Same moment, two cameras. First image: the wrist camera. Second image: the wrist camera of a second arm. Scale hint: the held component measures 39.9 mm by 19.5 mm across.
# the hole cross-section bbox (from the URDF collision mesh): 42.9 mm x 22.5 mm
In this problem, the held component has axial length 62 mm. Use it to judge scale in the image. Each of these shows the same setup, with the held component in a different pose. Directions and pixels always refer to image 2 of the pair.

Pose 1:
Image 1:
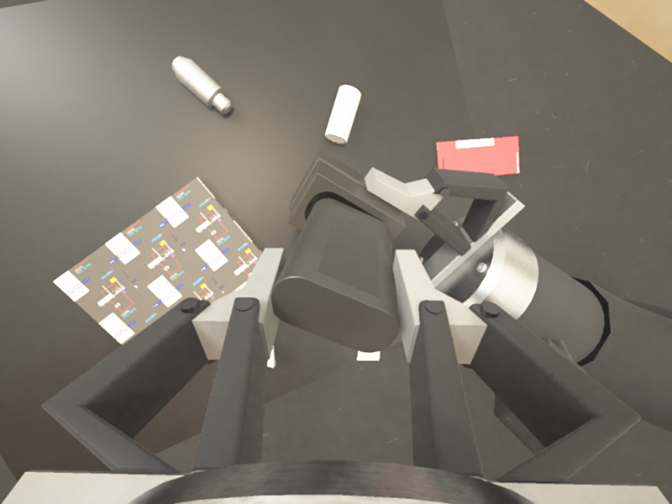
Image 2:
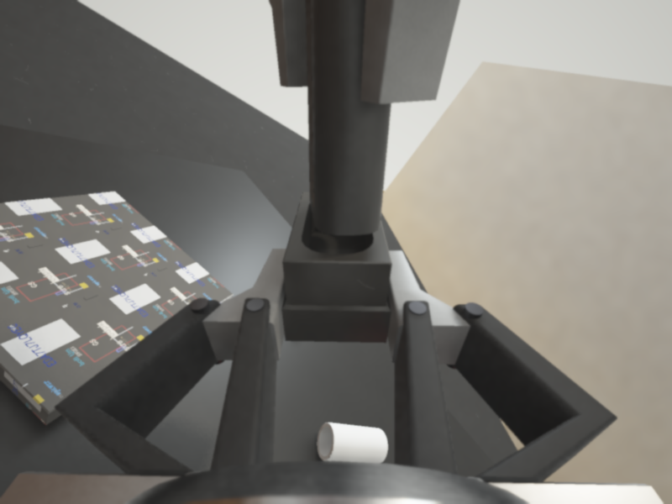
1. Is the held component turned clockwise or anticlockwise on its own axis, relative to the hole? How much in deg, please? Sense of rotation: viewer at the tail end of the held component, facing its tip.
anticlockwise, 9 degrees
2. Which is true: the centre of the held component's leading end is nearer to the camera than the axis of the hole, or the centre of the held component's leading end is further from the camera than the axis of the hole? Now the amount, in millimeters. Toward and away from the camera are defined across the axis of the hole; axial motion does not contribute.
nearer, 1.1 mm

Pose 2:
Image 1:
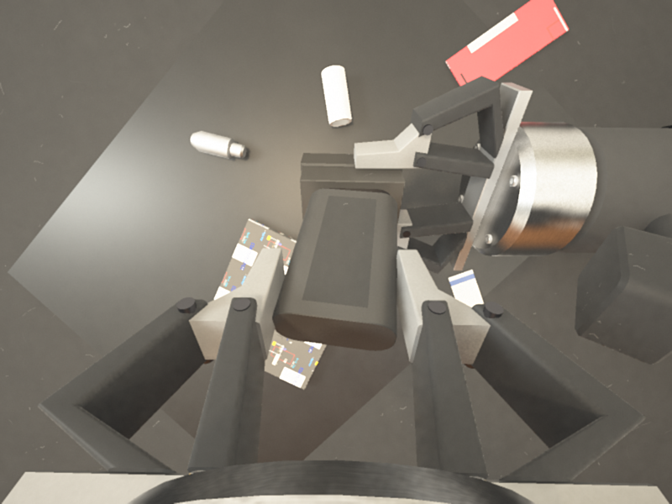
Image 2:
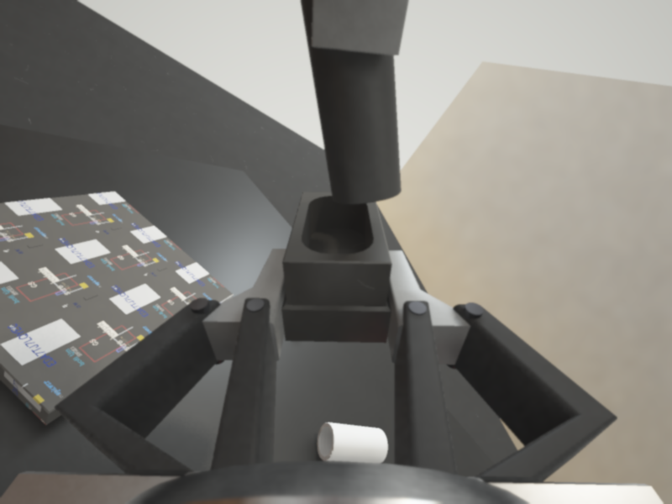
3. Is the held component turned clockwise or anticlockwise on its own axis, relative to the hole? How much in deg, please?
anticlockwise, 1 degree

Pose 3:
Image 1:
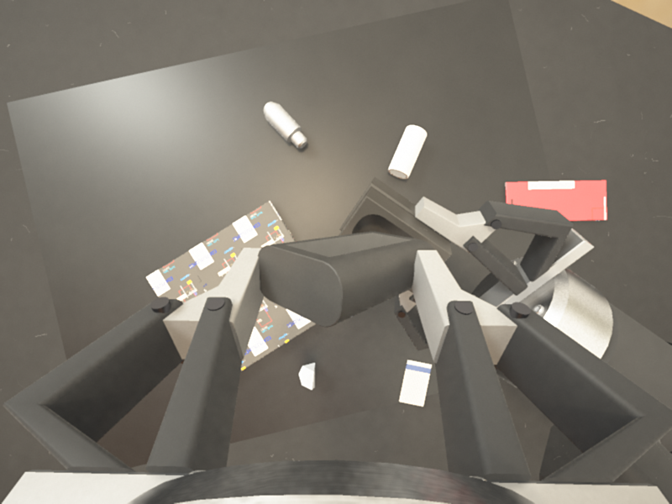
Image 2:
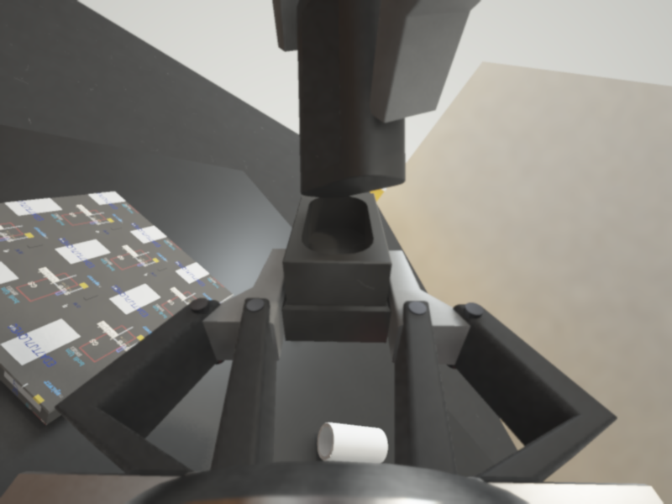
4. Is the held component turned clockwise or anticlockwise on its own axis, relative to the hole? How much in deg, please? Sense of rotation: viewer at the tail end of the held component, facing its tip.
anticlockwise, 35 degrees
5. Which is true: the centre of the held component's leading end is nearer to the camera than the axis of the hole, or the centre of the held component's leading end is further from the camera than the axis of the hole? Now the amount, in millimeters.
nearer, 1.2 mm

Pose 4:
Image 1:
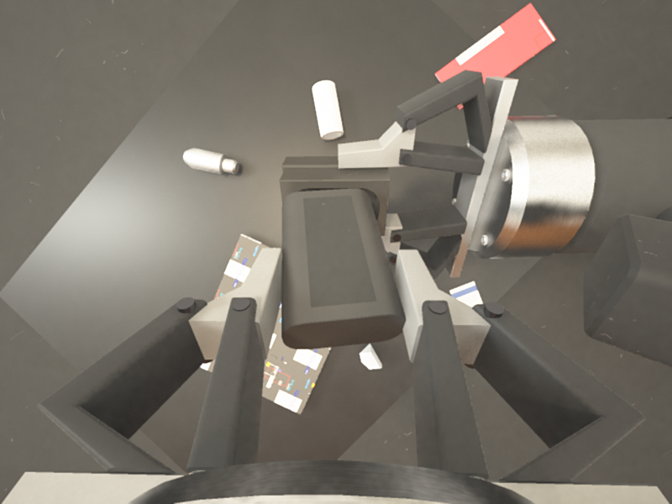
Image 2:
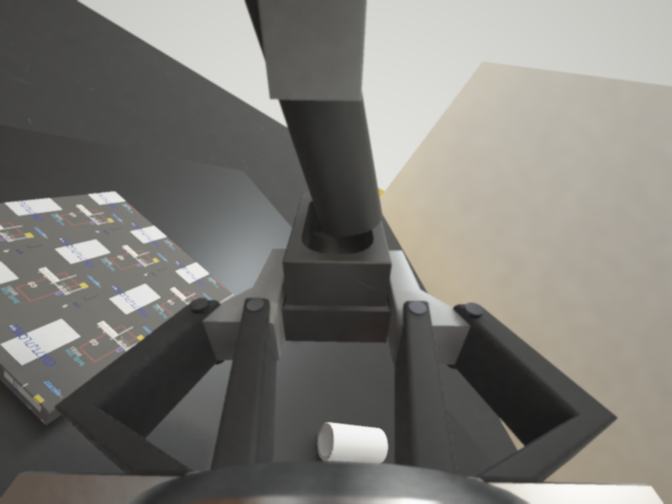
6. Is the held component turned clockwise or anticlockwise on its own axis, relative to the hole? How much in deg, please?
clockwise, 1 degree
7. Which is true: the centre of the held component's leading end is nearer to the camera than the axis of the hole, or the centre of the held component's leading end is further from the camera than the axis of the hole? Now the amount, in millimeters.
further, 3.9 mm

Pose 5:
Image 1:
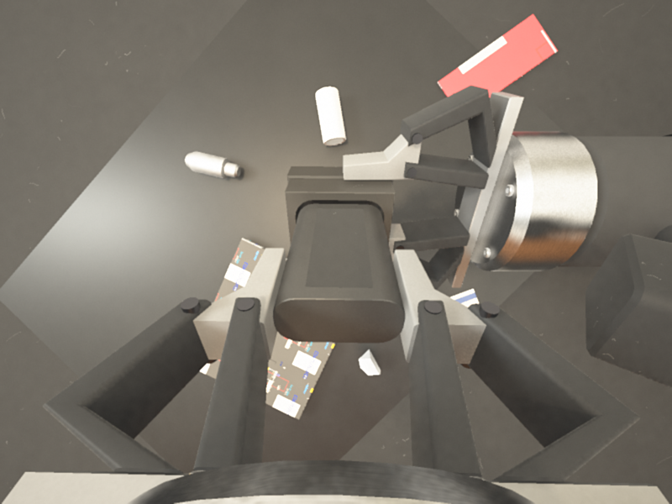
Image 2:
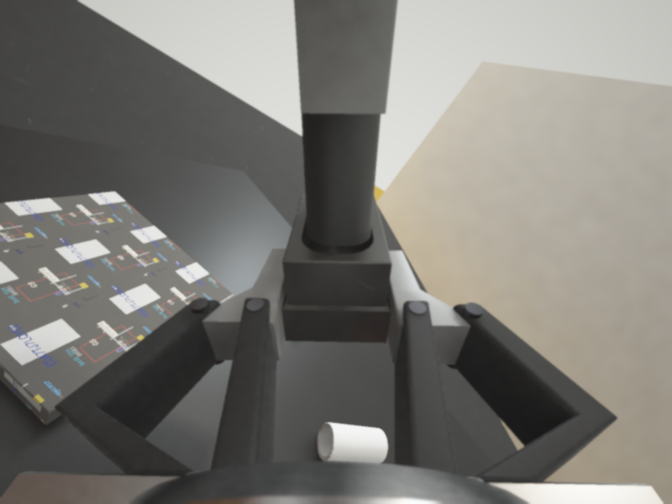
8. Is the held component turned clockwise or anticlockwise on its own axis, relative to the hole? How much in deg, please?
0 degrees
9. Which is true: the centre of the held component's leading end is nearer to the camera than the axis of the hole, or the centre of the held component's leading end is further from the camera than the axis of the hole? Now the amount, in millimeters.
nearer, 0.2 mm
